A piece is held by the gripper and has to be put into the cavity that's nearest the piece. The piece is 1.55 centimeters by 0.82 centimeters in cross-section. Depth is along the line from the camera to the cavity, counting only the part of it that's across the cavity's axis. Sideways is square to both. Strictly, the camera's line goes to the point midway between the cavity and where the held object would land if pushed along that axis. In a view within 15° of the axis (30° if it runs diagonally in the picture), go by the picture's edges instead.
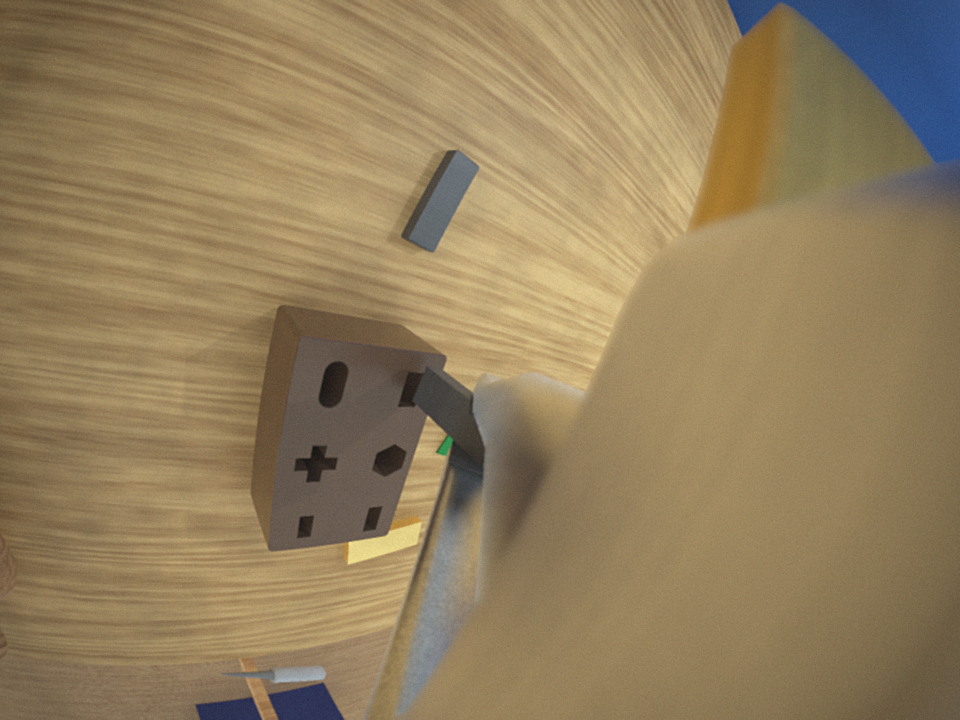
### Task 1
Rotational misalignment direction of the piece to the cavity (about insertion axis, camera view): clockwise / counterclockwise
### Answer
clockwise
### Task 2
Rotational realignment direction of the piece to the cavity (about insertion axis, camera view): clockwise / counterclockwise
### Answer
counterclockwise
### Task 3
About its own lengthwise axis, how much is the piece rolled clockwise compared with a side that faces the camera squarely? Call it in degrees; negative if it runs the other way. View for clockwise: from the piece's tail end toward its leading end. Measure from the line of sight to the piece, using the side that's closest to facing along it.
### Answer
-24
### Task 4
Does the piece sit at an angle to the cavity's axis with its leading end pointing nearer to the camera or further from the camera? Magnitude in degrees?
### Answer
further, 1°
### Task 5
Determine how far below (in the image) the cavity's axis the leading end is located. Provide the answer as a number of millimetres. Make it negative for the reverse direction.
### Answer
-5.9
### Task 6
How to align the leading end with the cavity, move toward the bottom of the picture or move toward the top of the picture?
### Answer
down
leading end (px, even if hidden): (426, 384)
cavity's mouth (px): (411, 390)
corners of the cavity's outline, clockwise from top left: (408, 371), (426, 373), (414, 407), (397, 406)
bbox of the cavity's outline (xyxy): [397, 371, 426, 407]
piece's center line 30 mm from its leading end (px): (470, 421)
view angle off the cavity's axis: 41°
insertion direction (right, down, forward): [-0.59, -0.40, 0.70]
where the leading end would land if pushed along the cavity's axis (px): (418, 377)
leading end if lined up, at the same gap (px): (419, 397)
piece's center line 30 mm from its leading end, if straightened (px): (470, 421)
